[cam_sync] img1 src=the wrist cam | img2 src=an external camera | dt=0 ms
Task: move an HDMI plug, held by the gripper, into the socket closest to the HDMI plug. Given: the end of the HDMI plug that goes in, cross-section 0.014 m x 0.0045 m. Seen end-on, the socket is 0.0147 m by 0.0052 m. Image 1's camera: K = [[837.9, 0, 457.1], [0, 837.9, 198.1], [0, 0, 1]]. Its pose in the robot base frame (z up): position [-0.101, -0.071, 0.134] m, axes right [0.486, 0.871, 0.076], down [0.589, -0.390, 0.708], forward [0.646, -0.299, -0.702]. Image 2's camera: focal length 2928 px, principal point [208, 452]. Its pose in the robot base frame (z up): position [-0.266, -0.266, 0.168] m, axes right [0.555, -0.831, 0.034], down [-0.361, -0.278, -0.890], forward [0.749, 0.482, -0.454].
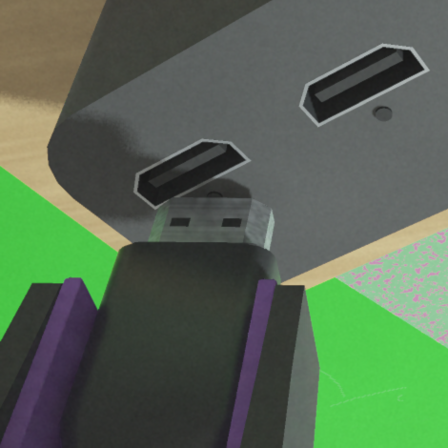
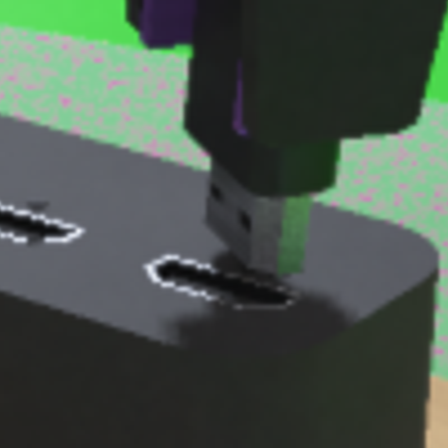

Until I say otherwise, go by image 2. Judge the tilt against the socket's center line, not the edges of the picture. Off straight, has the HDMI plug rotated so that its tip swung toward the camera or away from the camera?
Away from the camera
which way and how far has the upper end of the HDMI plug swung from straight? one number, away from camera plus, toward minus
-2°
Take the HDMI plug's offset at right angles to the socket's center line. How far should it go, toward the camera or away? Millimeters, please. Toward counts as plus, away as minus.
+4.9 mm
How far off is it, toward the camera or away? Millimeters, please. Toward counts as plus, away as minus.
-4.9 mm
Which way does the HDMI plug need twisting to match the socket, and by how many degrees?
Counterclockwise, 30°
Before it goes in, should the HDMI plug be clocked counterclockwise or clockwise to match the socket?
counterclockwise
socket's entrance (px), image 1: [185, 171]
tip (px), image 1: [216, 208]
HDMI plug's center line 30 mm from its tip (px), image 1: [160, 429]
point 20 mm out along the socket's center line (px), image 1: [157, 299]
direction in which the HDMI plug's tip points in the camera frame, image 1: [-0.01, -0.74, 0.68]
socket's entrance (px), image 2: [218, 285]
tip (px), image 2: [247, 245]
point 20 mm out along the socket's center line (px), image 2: [226, 84]
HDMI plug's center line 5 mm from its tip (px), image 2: [252, 197]
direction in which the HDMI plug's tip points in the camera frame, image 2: [-0.10, 0.86, 0.49]
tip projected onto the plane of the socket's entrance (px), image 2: [246, 266]
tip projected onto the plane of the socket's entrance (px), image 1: [218, 196]
